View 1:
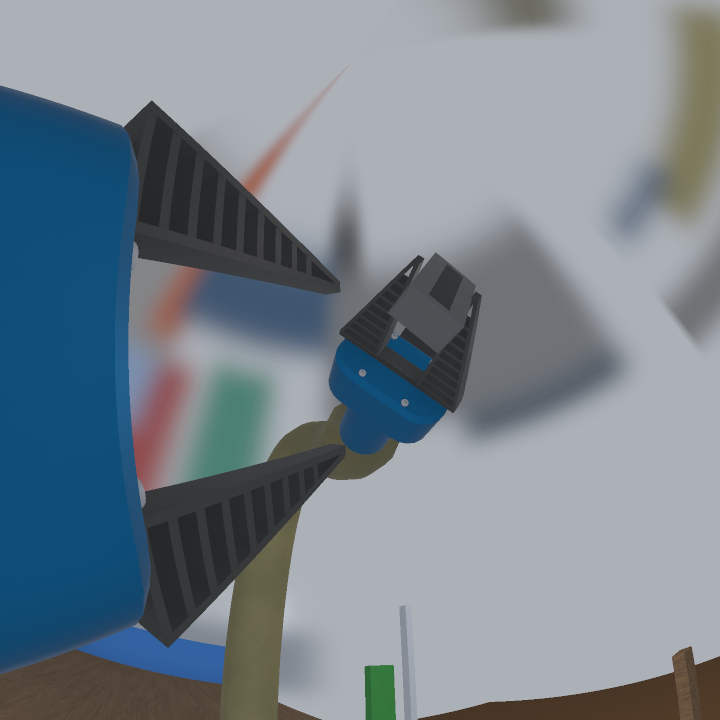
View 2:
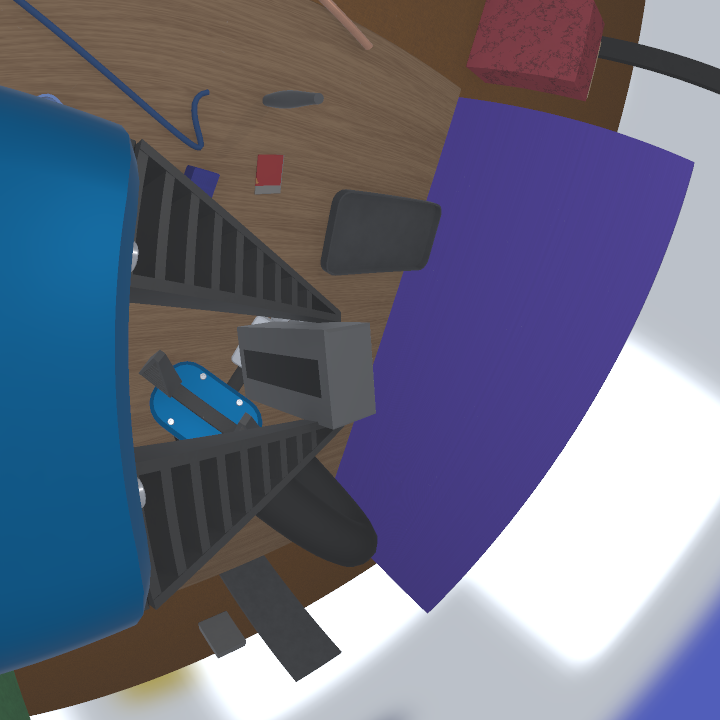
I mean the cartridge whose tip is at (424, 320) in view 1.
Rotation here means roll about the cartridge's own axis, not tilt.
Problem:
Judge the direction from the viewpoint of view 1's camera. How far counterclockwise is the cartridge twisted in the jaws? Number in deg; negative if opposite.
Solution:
-10

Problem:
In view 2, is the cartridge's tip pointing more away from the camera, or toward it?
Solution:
Away

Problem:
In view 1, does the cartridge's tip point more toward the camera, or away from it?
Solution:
Toward

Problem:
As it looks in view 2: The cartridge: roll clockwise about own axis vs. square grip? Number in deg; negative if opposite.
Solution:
-10
